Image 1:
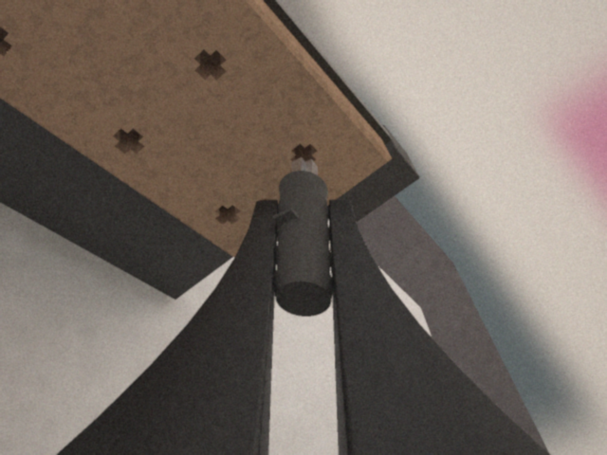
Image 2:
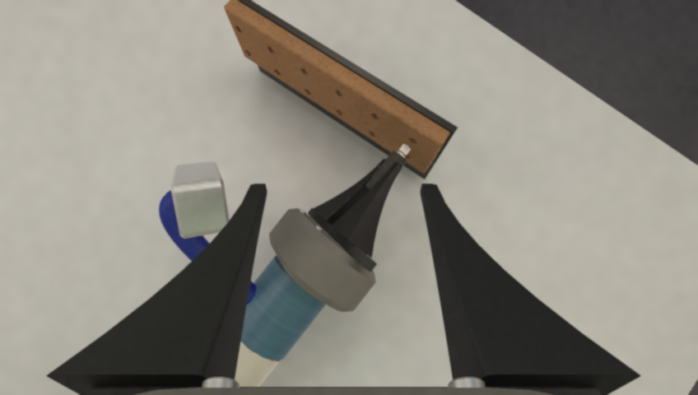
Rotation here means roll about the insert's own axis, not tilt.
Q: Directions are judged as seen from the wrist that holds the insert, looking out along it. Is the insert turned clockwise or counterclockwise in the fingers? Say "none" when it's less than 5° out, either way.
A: counterclockwise
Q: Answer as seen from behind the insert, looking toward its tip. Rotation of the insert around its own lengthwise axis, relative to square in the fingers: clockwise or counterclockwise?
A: counterclockwise
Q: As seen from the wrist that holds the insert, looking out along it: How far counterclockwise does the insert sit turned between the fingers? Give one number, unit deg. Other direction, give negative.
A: 31.8
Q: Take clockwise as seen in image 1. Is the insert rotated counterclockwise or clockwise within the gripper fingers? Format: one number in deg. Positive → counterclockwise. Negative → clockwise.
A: 31.8
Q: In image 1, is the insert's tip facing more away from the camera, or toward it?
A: away
